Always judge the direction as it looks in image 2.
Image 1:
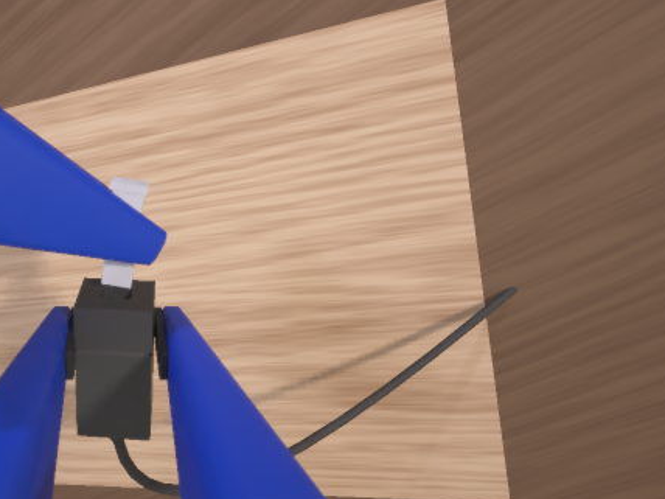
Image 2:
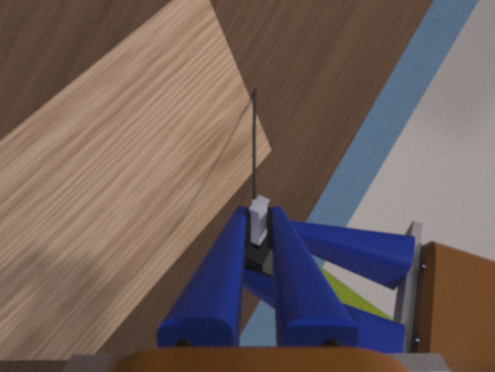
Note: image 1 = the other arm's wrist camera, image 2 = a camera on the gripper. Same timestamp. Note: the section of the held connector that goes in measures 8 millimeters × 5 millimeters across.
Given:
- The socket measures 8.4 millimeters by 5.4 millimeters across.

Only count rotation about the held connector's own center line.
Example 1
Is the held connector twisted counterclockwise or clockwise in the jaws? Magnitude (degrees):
Clockwise, 29.6°

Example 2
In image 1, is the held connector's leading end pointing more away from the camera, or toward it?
Away

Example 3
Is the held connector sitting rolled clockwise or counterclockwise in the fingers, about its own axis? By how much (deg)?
Clockwise, 29.6°
